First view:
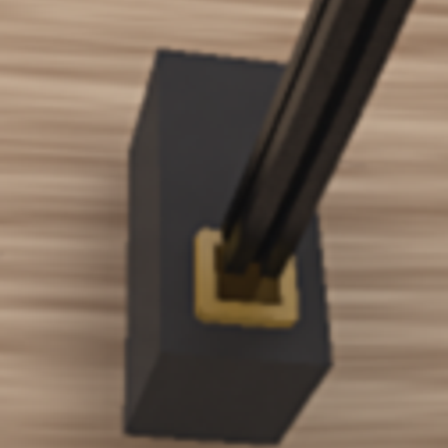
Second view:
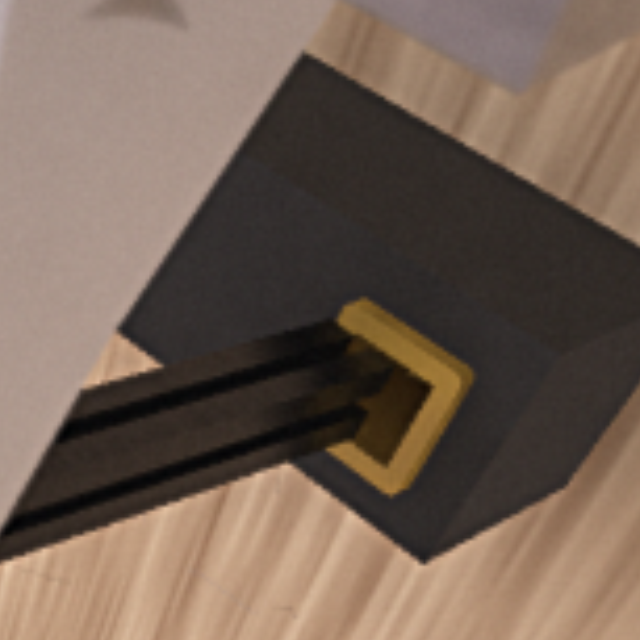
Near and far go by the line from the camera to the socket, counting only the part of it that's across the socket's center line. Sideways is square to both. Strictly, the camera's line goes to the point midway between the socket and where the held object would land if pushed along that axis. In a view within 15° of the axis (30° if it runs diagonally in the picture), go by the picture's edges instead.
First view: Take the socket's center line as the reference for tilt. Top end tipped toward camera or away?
away
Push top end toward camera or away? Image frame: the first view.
toward
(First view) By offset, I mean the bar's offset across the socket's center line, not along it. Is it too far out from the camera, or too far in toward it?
Too far out from the camera, 4 mm.
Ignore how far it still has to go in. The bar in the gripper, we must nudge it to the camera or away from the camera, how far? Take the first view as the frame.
To the camera, 4 mm.
